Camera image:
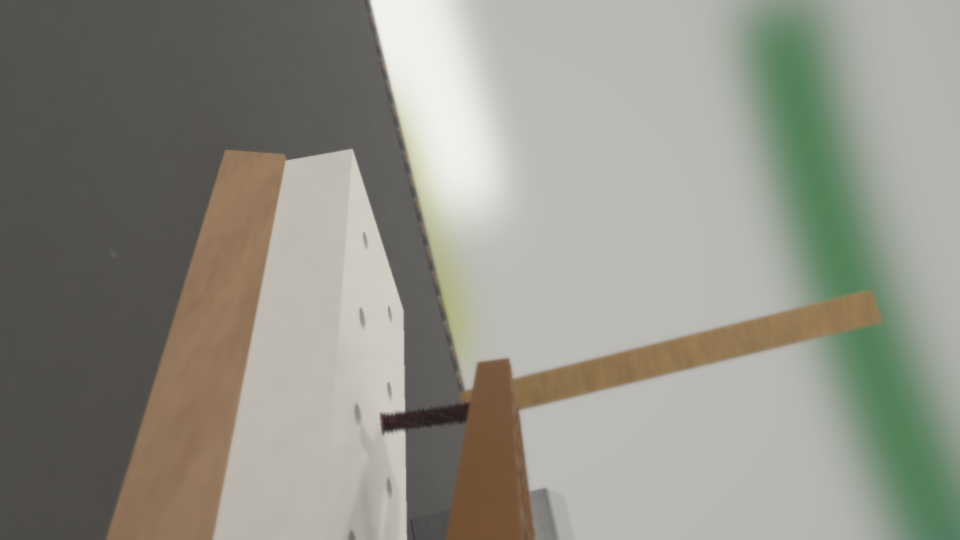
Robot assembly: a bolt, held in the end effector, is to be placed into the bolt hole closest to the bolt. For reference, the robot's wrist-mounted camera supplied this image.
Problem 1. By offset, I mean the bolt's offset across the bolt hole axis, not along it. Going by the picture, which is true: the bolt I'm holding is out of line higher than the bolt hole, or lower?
lower
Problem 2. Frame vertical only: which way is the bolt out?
Toward the bottom
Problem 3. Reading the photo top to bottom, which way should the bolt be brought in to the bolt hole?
Toward the top
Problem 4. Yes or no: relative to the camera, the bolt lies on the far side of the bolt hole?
No
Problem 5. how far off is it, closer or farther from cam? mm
closer, 1.1 mm
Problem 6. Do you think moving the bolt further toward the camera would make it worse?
Yes
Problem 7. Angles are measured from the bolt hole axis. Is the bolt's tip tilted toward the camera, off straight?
Yes.
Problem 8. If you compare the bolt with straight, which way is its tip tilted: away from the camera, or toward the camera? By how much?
Toward the camera, 8.5 degrees
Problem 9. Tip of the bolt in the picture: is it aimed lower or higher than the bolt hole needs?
higher
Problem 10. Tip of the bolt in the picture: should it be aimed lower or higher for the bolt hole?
lower
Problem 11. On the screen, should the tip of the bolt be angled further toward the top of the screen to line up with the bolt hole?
No
